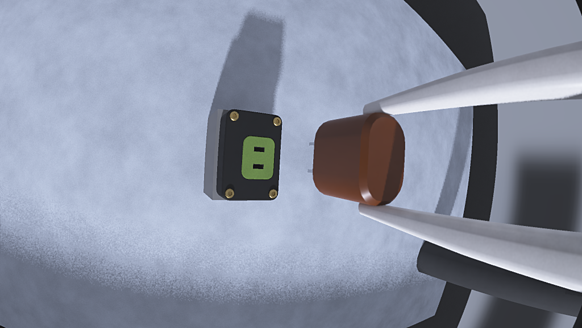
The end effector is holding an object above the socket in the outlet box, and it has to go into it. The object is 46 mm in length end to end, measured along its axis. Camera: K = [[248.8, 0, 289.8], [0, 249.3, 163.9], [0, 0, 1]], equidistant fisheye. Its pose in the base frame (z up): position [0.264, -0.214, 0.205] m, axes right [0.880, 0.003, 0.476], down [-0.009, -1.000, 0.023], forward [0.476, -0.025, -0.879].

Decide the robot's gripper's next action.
It's lined up and straight, so slide it straight in.
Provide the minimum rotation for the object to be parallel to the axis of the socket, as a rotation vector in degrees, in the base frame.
[-1, 0, 0]
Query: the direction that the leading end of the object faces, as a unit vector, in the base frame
[0.00, 0.01, -1.00]
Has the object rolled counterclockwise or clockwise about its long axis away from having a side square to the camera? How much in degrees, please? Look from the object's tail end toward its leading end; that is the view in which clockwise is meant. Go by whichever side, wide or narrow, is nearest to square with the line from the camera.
clockwise, 3°
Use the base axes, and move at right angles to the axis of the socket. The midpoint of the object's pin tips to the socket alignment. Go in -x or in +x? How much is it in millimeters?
0 mm
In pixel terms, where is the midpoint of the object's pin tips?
[313, 157]
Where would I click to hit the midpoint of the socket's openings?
[258, 157]
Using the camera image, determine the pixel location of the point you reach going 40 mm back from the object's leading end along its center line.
[375, 159]
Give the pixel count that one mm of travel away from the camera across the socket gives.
1.3
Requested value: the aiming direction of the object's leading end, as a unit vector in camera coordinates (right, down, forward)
[-0.47, -0.03, 0.88]
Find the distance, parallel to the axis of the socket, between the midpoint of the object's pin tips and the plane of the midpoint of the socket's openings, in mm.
72 mm
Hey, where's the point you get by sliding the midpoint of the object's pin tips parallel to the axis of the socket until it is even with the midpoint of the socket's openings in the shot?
[258, 157]
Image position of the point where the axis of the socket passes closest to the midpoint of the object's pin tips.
[313, 158]
